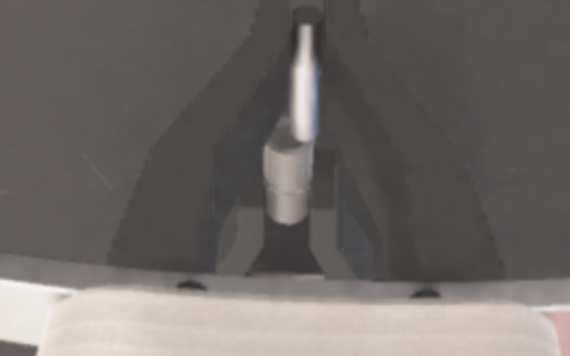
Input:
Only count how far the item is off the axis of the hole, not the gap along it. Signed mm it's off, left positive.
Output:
-4 mm
